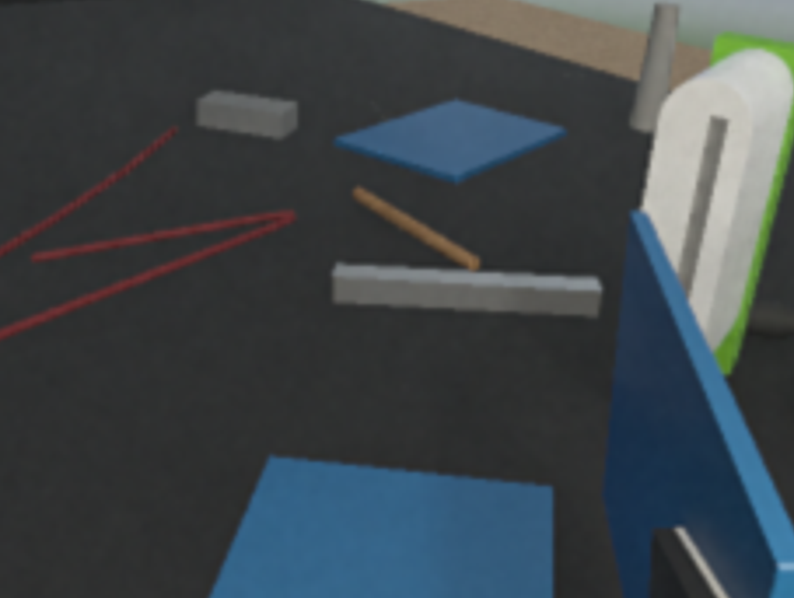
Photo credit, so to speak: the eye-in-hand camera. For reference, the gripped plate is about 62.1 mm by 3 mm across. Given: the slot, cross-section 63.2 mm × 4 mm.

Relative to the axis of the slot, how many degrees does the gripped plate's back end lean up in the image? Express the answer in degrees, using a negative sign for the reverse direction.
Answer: -2
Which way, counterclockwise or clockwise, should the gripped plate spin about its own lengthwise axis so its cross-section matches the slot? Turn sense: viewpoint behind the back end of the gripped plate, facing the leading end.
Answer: clockwise
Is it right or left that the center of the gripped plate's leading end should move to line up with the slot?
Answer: left
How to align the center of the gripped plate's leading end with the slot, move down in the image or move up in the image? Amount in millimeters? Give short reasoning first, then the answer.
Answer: Leading end at (622, 364), slot at (689, 258)
Gap along the axis ≈ 43.0 mm
Pushed straight in, it lands at (691, 285)
Its miss has a component of 26.3 px down in the image
Scale that way ≈ 4.19 px/mm
Offset = 26.3 / 4.19 = 6.3 mm
Answer: 6.3 mm up
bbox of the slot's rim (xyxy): [655, 115, 729, 382]
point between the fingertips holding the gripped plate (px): (690, 588)
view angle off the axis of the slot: 26°
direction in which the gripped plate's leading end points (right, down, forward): [0.00, -0.52, 0.86]
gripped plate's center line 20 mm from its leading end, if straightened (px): (581, 411)
